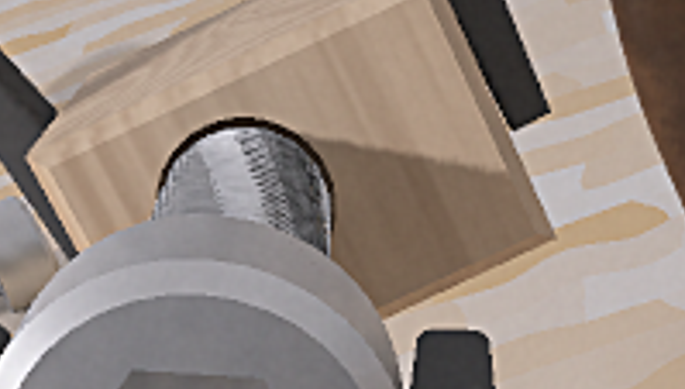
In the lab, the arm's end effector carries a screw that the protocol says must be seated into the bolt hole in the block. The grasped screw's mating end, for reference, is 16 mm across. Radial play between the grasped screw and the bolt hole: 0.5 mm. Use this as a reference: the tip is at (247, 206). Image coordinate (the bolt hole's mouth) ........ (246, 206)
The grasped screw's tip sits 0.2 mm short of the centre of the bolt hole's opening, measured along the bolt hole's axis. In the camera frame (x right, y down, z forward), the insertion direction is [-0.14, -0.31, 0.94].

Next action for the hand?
It's lined up and straight, so guide it straight in.
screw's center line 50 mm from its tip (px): (219, 345)
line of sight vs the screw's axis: 12°
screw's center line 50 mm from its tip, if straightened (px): (227, 348)
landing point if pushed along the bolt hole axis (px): (247, 206)
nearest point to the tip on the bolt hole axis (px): (246, 206)
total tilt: 1°
